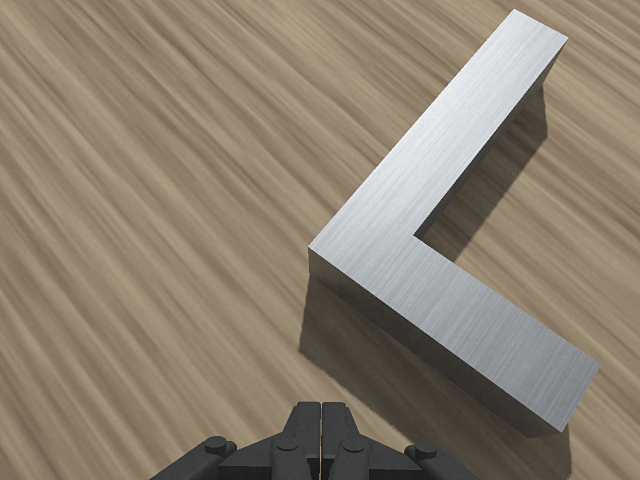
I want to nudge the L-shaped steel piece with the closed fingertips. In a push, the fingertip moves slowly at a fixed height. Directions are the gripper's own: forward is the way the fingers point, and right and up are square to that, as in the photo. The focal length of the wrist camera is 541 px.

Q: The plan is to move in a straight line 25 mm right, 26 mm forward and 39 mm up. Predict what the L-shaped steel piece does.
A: It slides along with almost no turn.
